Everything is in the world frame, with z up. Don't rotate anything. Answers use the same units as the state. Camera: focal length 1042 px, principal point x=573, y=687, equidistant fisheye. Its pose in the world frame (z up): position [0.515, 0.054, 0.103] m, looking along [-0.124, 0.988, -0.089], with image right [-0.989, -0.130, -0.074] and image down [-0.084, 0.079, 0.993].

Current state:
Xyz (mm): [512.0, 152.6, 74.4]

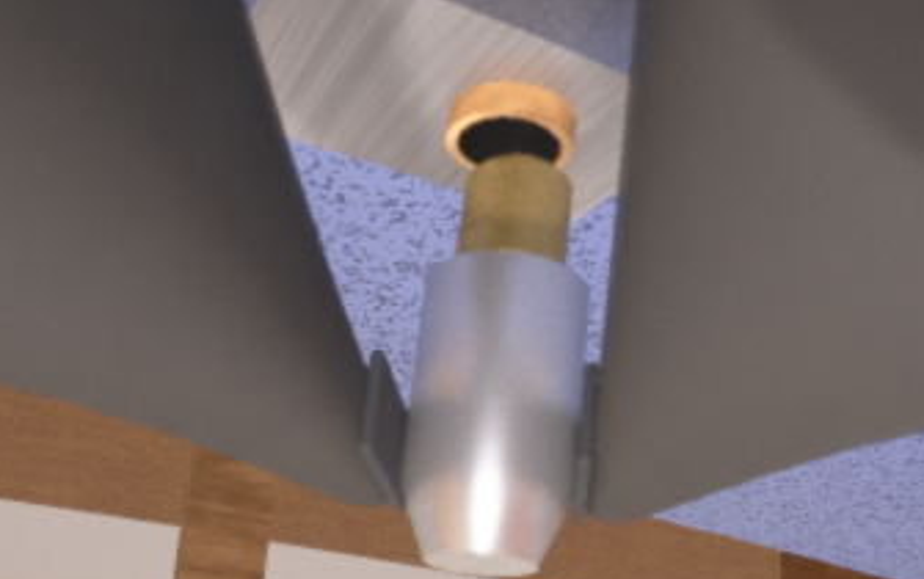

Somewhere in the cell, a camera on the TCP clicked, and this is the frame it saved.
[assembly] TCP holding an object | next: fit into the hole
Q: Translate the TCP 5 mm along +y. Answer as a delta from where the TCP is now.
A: [0.0, 5.0, 0.0]
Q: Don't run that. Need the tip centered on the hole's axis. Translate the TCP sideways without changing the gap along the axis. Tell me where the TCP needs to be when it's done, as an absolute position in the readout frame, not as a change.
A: [513.5, 159.0, 74.4]
